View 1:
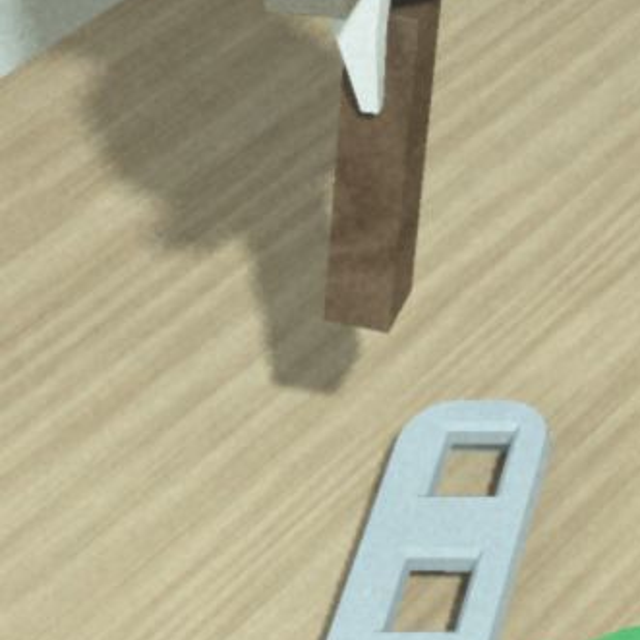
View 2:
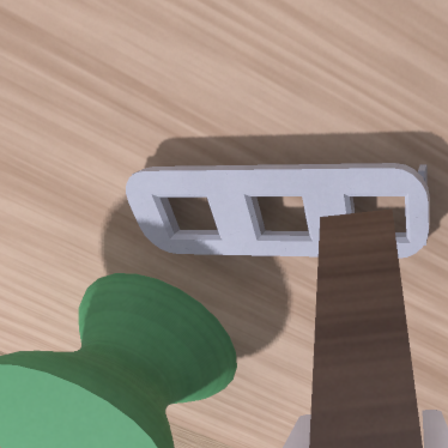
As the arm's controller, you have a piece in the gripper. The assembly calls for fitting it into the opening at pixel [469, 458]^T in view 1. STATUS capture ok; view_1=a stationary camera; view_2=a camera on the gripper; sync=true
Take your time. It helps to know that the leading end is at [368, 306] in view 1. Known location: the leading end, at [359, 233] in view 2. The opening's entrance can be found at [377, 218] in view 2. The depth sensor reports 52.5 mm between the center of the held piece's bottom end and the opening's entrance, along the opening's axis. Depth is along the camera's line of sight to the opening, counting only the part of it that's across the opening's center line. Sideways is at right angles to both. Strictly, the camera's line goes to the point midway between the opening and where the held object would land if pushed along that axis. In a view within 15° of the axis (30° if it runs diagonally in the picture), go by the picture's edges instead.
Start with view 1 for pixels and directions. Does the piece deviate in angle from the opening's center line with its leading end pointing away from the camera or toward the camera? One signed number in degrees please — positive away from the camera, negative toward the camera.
-5
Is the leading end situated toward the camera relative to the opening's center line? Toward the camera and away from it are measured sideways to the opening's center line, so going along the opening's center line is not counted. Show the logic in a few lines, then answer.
View 1: leading end at [368, 306], opening at [469, 458]
View 2: leading end at [359, 233], opening at [377, 218]
Let g be the gap along the axis, d the offset away from view 1's camera, and s the offset to the right in view 1
s ≈ -12.9 mm
In view 1 it looks 46.6 mm out along the axis: 0.73 g + 0.69 d + 0.01 s = 46.6
In view 2 it looks 6.8 mm out along the axis: 0.43 g - 0.74 d + 0.52 s = 6.8
Solving: g = 52.5 mm, d = 12.2 mm
Final answer: No
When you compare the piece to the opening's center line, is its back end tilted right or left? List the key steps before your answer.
Leading end at [368, 306]
50 mm back along its center line: [383, 139]
If it were straight, that would be at [317, 157]
The difference has a component of 67.8 px right
At about 4.08 px/mm, that's 67.8 / 4.08 = 16.6 mm
Its back end leans asin(16.6 / 50) = 19° that way, so its leading end points left
Final answer: Right
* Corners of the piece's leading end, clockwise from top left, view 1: [349, 279], [409, 292], [387, 333], [325, 320]
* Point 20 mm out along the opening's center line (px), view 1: [453, 407]
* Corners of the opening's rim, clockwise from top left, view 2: [348, 198], [404, 197], [406, 239], [353, 238]
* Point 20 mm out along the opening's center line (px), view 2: [368, 237]
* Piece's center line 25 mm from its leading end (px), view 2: [362, 288]
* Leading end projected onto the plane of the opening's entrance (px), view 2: [387, 181]
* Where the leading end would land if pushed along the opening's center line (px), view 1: [415, 443]
